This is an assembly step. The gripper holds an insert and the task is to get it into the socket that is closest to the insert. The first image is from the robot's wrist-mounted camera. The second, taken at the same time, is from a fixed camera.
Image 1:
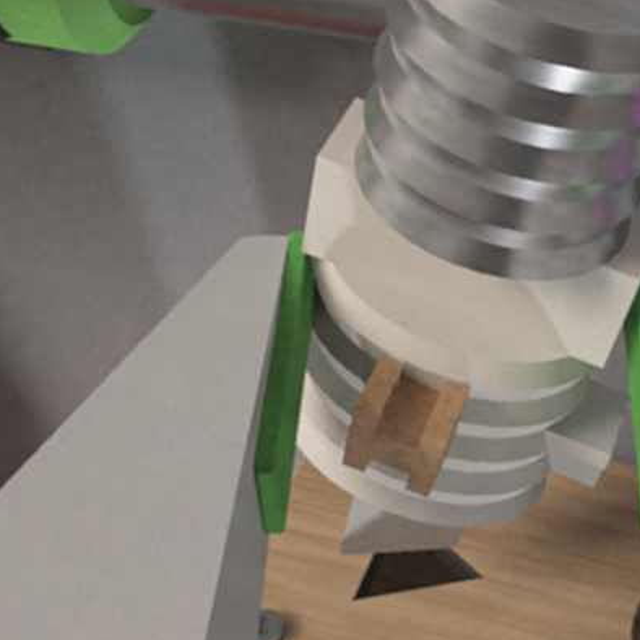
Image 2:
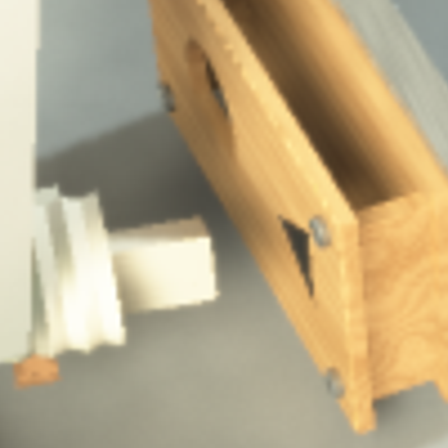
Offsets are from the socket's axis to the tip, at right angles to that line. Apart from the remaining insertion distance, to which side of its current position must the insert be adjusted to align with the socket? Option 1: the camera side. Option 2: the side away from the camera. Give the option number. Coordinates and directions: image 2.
2

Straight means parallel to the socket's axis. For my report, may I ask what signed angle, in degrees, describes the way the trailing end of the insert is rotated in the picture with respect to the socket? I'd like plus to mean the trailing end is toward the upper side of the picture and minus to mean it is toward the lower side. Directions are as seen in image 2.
+9°

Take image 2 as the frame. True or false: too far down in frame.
False

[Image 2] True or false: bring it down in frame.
True

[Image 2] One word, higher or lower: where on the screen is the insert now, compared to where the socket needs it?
higher

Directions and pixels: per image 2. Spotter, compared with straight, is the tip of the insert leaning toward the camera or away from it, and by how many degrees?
Toward the camera, 8°

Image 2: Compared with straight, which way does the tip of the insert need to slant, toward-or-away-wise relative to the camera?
Away from the camera

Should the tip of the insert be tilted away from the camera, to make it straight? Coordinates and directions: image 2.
Yes
